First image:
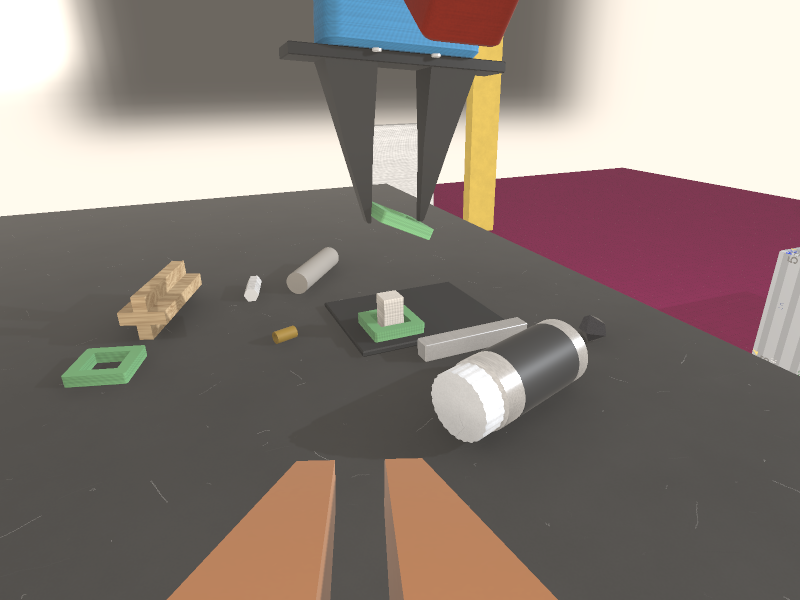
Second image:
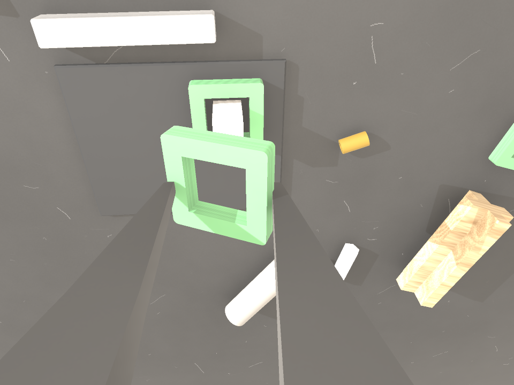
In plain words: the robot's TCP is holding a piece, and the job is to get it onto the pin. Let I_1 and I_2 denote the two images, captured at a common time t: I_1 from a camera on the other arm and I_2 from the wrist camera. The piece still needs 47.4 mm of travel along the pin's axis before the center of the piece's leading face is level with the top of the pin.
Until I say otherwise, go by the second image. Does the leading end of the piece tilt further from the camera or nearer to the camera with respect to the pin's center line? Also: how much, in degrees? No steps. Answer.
0°
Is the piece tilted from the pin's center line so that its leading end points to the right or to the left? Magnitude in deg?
right, 25°
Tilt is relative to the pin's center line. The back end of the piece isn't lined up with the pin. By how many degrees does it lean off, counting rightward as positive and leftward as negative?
-25°
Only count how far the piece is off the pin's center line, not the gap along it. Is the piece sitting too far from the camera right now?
No
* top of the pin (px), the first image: (389, 295)
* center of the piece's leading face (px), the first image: (394, 224)
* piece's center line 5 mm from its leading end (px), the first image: (397, 216)
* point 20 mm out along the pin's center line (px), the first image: (389, 265)
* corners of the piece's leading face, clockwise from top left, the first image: (360, 209), (406, 226), (430, 240), (380, 222)
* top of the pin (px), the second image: (228, 134)
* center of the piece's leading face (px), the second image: (224, 180)
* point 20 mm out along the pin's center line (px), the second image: (229, 156)
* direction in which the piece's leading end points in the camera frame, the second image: [0.36, -0.52, 0.77]
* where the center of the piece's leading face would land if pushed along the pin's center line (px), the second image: (223, 120)
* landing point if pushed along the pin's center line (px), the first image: (396, 298)
